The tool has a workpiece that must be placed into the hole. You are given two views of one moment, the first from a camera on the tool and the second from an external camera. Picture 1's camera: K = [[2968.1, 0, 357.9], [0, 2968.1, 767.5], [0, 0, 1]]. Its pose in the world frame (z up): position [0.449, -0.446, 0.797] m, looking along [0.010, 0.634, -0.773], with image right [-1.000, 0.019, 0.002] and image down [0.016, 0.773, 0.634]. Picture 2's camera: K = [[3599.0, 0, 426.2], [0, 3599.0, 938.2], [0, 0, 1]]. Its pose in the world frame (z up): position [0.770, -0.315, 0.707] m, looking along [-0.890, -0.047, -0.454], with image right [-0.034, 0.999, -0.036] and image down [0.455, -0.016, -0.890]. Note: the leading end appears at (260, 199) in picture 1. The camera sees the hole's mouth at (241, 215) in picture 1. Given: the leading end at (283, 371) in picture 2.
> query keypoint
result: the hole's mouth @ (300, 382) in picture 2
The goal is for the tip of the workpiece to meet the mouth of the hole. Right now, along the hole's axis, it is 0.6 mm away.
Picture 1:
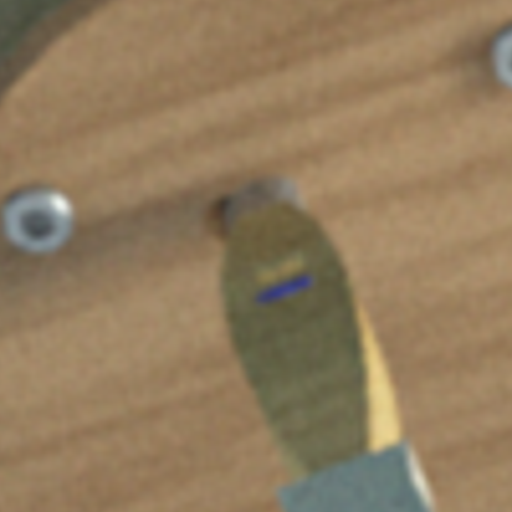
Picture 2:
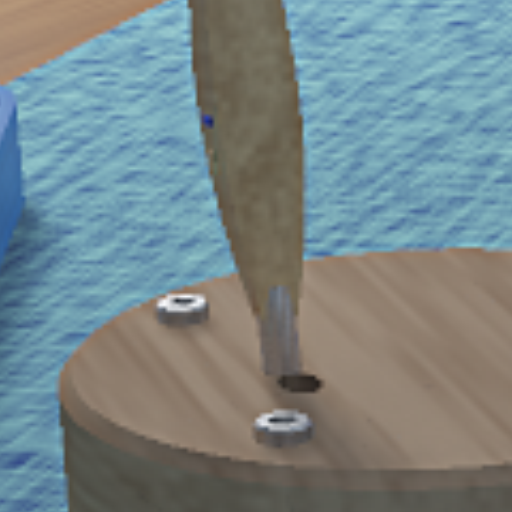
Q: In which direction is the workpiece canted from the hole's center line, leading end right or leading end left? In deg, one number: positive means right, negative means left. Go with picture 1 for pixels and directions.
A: -8
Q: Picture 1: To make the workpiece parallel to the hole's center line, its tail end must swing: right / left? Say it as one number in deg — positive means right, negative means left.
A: -8
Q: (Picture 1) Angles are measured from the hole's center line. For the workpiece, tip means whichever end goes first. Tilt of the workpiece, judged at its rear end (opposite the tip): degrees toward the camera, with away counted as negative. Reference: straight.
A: 6°
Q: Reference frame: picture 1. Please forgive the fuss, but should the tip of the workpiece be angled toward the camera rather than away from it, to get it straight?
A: Yes
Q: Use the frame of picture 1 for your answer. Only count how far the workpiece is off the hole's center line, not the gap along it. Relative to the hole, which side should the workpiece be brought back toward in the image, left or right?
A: Left
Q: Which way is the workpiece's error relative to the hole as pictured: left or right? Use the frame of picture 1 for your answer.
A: Right
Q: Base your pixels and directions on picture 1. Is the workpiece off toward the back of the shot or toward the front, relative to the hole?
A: Toward the front
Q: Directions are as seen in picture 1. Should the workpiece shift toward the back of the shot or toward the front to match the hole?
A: Toward the back
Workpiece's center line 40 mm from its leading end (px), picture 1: (342, 460)
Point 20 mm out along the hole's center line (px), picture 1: (233, 361)
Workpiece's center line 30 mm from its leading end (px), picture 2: (239, 33)
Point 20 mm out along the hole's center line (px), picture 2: (288, 163)
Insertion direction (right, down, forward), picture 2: [0.04, 0.89, 0.45]
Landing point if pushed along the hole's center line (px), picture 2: (283, 378)
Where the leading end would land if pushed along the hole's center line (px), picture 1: (261, 195)
